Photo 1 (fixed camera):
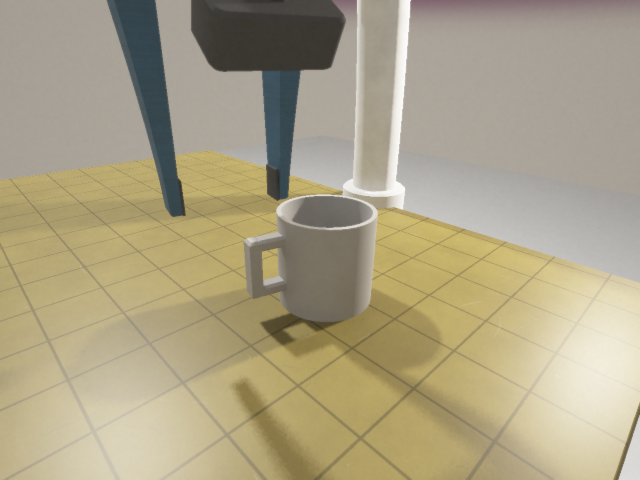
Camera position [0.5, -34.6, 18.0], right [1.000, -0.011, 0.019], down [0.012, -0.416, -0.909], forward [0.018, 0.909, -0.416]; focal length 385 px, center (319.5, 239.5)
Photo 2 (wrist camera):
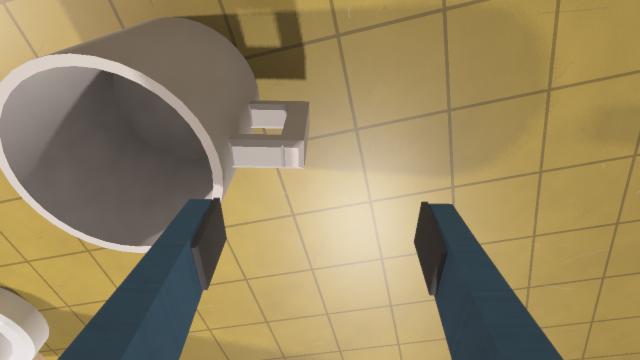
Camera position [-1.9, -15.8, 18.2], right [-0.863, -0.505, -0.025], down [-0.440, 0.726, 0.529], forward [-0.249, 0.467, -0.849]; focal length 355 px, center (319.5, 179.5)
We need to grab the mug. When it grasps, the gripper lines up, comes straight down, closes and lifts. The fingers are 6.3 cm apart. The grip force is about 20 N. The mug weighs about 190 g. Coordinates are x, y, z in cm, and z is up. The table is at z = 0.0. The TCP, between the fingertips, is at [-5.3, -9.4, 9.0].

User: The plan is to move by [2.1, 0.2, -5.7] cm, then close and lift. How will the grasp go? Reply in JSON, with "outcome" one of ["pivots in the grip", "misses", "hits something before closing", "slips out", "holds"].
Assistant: {"outcome": "holds"}

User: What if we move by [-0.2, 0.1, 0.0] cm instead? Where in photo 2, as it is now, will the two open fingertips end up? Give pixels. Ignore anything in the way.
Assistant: [229, 221] and [420, 225]

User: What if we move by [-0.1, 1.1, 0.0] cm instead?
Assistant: [214, 241] and [399, 245]

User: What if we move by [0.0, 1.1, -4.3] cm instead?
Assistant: [239, 175] and [381, 177]

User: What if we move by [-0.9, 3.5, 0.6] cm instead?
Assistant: [206, 301] and [378, 306]

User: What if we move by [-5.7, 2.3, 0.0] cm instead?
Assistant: [334, 315] and [494, 319]

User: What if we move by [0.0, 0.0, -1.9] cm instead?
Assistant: [237, 186] and [406, 189]

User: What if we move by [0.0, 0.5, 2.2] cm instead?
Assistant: [197, 278] and [421, 283]

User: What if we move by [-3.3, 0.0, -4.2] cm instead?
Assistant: [315, 191] and [456, 193]
